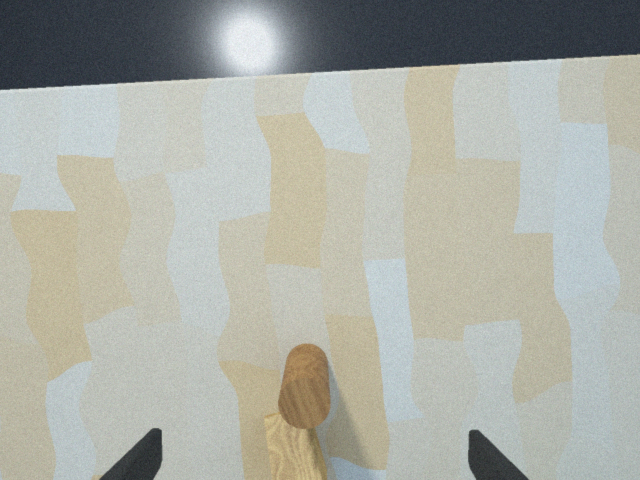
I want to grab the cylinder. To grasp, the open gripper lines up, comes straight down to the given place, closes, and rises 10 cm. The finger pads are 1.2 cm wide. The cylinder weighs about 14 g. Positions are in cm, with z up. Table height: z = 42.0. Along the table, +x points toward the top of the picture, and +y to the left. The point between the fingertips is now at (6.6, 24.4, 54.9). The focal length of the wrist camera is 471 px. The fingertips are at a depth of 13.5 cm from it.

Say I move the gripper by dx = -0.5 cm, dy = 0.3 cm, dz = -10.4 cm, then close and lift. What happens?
It slips out as the fingers close.

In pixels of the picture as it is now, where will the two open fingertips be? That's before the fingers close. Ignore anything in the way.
(224, 349) and (397, 350)

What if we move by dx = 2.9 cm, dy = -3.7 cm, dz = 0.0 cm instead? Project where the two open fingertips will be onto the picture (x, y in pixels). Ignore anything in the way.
(291, 347) and (601, 348)

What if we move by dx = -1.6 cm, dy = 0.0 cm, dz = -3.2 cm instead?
(193, 442) and (439, 443)

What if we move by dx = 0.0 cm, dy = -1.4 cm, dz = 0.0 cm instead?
(212, 445) and (517, 446)
